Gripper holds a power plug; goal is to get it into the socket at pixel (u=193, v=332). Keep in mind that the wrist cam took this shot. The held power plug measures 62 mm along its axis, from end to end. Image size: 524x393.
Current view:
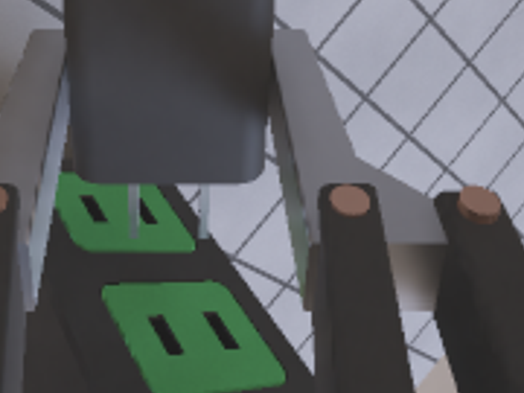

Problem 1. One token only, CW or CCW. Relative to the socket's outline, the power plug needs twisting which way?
CCW
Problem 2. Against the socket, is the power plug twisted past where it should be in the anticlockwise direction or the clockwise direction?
clockwise
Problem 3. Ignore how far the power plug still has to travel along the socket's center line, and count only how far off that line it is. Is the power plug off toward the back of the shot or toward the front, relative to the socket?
Toward the back
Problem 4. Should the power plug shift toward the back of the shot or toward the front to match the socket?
Toward the front
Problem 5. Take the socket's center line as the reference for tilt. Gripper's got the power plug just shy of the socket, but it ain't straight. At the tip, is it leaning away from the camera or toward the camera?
Away
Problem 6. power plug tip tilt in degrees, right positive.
17
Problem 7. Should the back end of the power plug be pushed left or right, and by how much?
Right, 17°
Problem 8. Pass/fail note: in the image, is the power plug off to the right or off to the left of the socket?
Off to the left
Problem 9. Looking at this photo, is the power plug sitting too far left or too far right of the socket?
It's sitting too far left.
